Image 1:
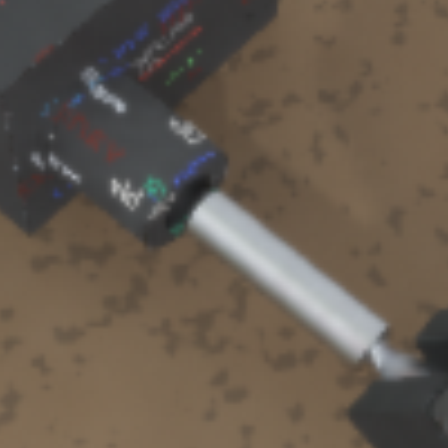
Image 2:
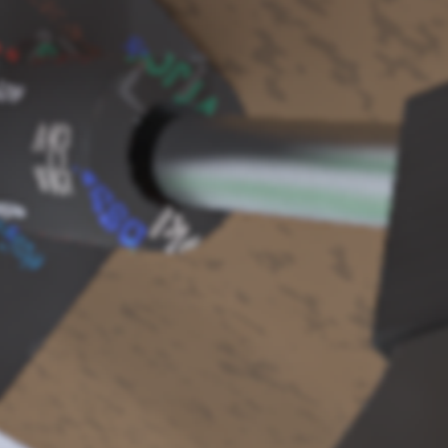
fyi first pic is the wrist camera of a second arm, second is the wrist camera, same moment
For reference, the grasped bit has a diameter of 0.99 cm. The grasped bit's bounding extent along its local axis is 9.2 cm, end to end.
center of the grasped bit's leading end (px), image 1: (200, 209)
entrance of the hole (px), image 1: (188, 201)
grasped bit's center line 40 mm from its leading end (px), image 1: (372, 348)
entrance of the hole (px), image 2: (174, 153)
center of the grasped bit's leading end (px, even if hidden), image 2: (188, 158)
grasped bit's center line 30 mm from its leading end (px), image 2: (378, 173)
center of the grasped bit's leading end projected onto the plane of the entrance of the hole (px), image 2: (171, 157)
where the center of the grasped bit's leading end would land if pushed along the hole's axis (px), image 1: (188, 199)
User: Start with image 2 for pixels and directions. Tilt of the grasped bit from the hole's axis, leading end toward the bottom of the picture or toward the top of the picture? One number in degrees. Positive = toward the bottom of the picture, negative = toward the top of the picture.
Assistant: 0
